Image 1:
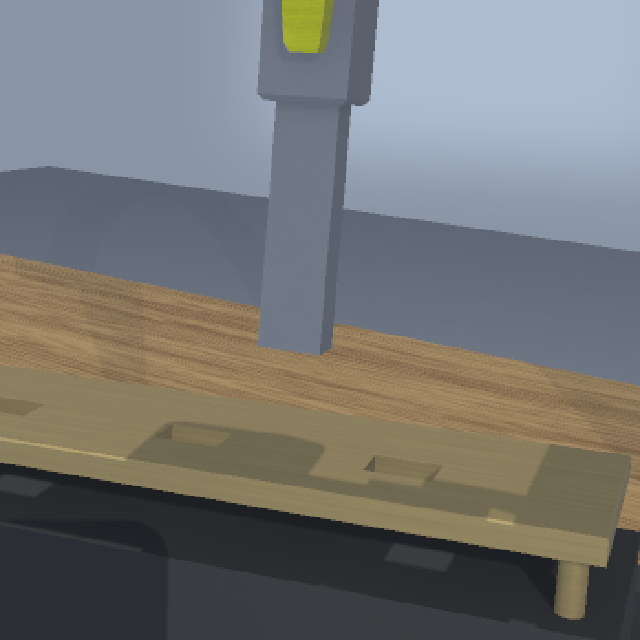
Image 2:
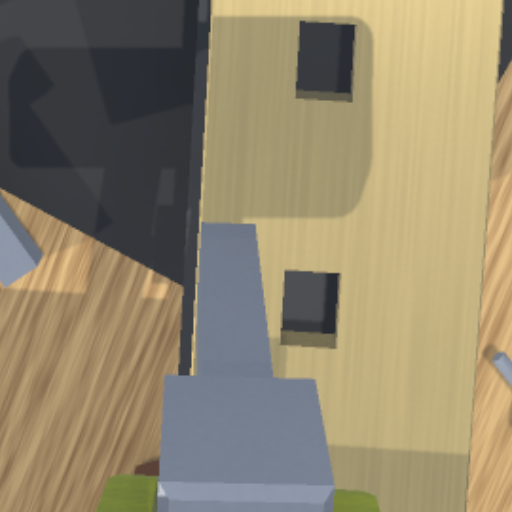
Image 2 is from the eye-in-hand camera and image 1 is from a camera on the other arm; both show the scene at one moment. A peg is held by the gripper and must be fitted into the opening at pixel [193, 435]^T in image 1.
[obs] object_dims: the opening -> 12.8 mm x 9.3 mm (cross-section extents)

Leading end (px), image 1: (294, 347)
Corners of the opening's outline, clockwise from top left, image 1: (154, 436), (172, 423), (232, 433), (216, 446)
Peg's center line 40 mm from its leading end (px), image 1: (312, 120)
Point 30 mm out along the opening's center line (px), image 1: (199, 284)
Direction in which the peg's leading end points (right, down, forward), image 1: [-0.06, 0.99, 0.13]
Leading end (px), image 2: (226, 261)
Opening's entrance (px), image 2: (326, 61)
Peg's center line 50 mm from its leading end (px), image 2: (237, 485)
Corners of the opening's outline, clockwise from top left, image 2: (300, 21), (357, 24), (352, 102), (295, 98)
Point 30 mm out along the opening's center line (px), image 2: (334, 119)
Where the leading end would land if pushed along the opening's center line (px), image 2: (233, 198)
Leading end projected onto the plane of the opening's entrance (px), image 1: (288, 475)

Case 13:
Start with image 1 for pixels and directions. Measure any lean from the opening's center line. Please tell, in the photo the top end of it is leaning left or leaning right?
right

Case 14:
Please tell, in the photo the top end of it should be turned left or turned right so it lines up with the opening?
left

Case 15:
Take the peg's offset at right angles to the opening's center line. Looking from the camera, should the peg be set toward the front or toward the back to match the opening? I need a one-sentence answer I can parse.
It should be set toward the back.

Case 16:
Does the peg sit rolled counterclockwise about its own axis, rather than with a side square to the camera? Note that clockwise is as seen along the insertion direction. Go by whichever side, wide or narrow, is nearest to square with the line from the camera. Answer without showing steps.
No

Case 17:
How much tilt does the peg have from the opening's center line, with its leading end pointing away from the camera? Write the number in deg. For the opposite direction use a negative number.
-4

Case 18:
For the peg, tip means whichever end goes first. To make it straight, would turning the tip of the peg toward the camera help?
No
